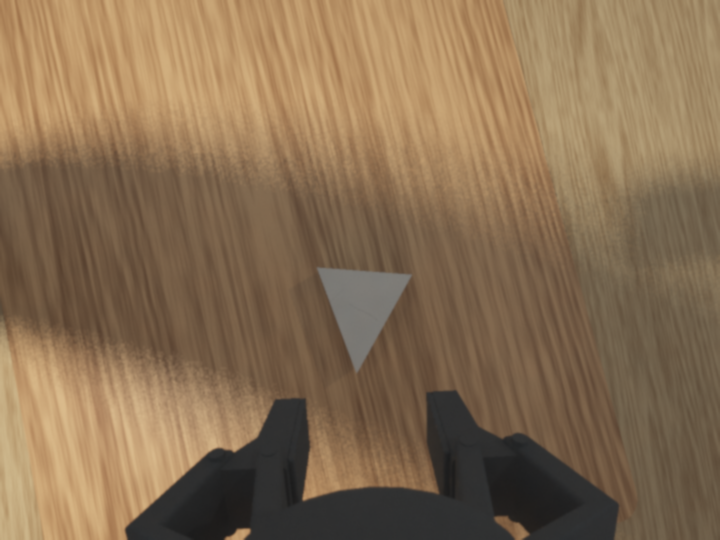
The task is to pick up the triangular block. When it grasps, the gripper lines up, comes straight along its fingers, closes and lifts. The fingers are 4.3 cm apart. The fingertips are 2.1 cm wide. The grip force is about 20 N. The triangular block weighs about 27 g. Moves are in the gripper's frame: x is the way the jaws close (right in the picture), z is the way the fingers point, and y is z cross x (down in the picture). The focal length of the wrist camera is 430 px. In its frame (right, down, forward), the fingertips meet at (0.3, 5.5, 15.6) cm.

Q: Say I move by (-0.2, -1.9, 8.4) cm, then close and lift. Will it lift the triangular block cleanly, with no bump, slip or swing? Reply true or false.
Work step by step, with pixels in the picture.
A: Open fingertips: (317, 296) and (397, 292)
Their height above the table: 1.7 cm
Way in: a finger hits the triangular block at (399, 296).
Answer: false
